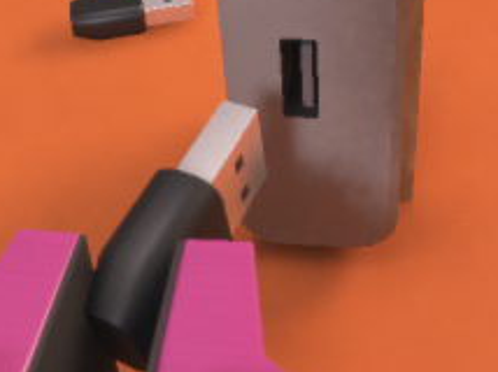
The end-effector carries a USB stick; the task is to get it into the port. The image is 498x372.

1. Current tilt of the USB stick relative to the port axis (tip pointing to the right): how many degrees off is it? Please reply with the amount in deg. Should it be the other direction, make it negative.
+14
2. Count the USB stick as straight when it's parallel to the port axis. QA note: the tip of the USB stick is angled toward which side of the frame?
Right
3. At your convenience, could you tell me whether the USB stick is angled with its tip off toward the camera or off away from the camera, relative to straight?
Toward
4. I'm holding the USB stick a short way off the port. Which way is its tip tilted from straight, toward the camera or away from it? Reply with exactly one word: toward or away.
toward
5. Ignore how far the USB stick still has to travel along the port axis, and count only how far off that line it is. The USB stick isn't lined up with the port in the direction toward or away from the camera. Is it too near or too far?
Too far
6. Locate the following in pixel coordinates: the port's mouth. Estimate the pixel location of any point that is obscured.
(299, 79)
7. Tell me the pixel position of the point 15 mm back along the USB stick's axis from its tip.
(185, 235)
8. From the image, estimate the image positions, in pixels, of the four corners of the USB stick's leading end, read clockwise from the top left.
(222, 98), (257, 108), (268, 174), (235, 165)
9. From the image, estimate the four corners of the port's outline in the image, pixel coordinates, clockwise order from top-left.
(279, 38), (317, 39), (319, 118), (283, 117)
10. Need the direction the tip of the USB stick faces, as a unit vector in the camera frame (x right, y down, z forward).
[0.41, -0.59, 0.70]
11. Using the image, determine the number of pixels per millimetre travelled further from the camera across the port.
6.3
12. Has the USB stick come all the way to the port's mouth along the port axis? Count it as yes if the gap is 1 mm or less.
No
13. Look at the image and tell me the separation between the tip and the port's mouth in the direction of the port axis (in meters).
0.013
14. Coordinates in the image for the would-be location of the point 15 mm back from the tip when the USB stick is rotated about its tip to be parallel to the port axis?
(221, 225)
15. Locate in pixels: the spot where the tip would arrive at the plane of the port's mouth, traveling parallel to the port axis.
(262, 80)
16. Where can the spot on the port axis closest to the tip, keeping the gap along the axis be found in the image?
(287, 138)
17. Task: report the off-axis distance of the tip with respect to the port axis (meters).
0.005
